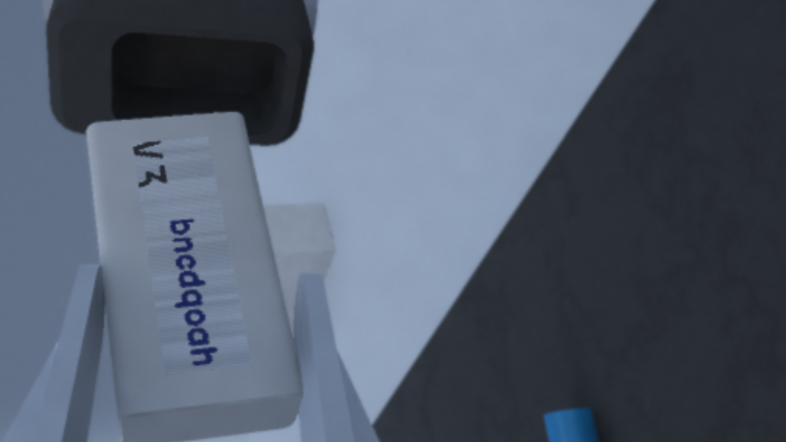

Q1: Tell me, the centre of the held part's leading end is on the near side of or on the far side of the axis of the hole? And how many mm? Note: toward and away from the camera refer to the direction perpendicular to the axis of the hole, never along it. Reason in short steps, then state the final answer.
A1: Leading end at (165,142), hole at (197,86)
Gap along the axis ≈ 10.2 mm
Pushed straight in, it lands at (166,110)
Its miss has a component of 24.3 px to the far side
Scale that way ≈ 5.22 px/mm
Offset = 24.3 / 5.22 = 4.7 mm
Answer: 4.7 mm to the far side

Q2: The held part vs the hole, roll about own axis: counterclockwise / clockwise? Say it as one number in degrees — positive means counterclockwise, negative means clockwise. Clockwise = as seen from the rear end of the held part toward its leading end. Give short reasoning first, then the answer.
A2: Across its leading end, its midline runs from (88,149) to (240,136)
Matched to the hole, that would run from (88,146) to (239,139)
So it's rolled about 3° counterclockwise
Answer: +3

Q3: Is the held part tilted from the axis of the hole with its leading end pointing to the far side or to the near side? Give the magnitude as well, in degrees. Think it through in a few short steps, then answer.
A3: If it were straight, the held part would be seen about 33° from end-on
It's seen about 51° from end-on
Its rear end leans 51 - 33 = 18° to the far side, so its leading end points to the near side
Answer: 18° to the near side

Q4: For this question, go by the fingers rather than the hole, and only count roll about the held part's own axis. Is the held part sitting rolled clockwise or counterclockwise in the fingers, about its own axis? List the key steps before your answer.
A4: Across its leading end, its midline runs from (88,149) to (240,136)
Square in the fingers, that would run from (88,150) to (240,135)
So it's rolled about 2° clockwise
Answer: Clockwise

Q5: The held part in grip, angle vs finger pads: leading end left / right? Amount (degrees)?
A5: 10° left

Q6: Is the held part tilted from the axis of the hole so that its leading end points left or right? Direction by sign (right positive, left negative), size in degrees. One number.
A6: -8

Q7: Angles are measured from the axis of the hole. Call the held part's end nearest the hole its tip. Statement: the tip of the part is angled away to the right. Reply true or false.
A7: false

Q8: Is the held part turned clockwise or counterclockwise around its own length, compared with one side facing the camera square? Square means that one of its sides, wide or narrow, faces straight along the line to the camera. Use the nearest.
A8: Clockwise

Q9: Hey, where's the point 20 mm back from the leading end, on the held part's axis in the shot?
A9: (182,245)

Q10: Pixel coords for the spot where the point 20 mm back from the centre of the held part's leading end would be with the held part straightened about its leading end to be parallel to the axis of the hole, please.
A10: (162,218)

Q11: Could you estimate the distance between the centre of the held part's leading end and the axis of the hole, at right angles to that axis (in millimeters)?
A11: 7.1
